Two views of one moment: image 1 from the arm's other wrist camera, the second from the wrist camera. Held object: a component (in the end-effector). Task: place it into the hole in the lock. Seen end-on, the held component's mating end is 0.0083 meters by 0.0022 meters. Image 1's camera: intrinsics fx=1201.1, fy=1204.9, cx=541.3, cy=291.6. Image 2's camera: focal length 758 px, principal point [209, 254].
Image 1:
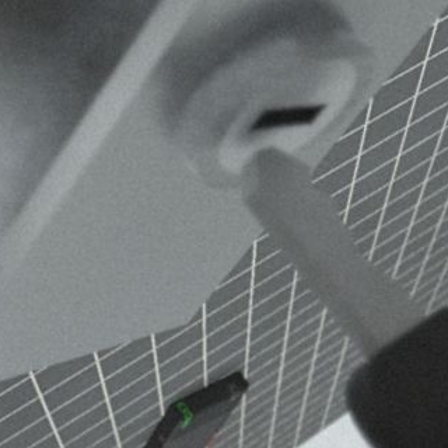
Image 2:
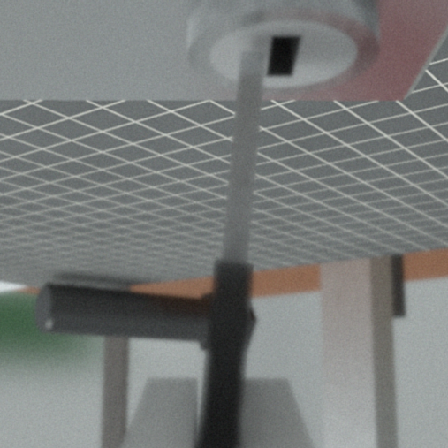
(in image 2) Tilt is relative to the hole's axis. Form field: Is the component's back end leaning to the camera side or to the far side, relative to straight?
The back end leans 7° to the far side.
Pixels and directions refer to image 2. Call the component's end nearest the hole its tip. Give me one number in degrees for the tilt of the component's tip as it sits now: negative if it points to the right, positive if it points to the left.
-6°
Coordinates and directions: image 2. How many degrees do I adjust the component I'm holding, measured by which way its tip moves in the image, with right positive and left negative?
-6°
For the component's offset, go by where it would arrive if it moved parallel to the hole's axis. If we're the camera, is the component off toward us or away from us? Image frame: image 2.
toward us
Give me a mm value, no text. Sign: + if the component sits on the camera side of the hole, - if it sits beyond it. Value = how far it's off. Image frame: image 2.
3
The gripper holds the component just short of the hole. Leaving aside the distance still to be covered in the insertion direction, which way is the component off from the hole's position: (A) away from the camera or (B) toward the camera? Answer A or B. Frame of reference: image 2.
B
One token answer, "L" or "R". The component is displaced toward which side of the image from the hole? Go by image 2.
L
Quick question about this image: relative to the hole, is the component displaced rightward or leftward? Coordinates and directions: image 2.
It's displaced leftward.
